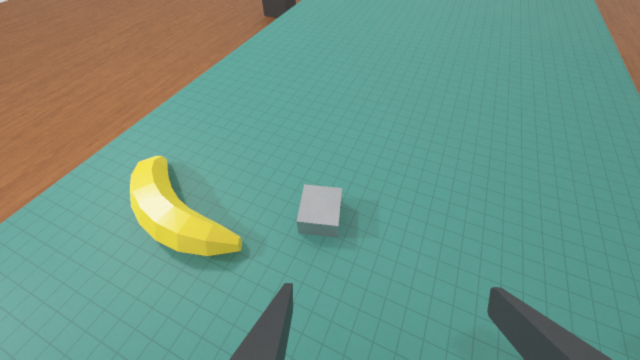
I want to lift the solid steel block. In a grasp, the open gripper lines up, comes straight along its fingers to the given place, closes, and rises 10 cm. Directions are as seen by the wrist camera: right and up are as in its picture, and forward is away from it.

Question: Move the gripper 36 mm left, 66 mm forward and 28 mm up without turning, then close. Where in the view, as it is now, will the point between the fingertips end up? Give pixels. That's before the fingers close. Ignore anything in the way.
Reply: (318, 221)

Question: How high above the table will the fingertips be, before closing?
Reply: 27 mm

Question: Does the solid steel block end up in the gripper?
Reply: No

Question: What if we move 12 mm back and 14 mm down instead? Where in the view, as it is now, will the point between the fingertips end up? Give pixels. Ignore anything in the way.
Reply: (396, 338)

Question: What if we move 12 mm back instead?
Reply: (397, 309)

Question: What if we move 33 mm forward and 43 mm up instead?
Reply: (376, 206)

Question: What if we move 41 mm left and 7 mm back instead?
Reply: (307, 304)

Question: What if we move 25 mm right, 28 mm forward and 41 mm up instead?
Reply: (419, 210)

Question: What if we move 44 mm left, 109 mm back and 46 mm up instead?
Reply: (235, 310)
